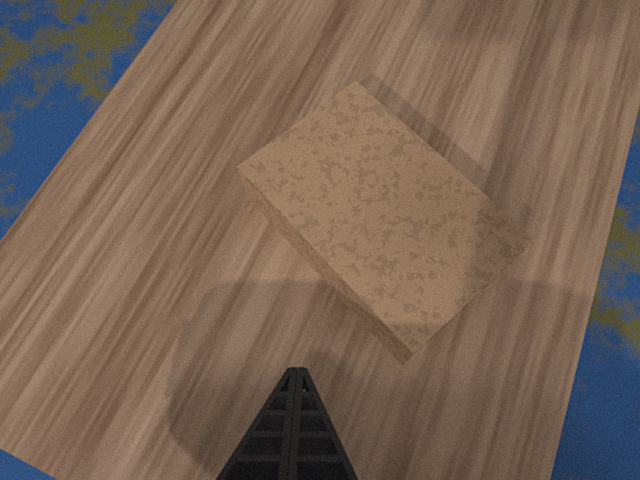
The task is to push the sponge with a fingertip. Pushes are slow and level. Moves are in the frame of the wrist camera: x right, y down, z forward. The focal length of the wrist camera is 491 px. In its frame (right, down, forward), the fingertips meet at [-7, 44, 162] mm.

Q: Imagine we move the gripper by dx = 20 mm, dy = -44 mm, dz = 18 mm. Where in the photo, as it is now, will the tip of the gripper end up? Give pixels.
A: [355, 239]

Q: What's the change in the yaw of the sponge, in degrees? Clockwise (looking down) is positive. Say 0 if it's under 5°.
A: 0

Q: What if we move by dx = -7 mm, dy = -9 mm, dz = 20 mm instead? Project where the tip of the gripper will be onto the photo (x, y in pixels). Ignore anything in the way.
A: [280, 335]

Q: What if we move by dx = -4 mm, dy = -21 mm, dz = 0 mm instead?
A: [284, 309]
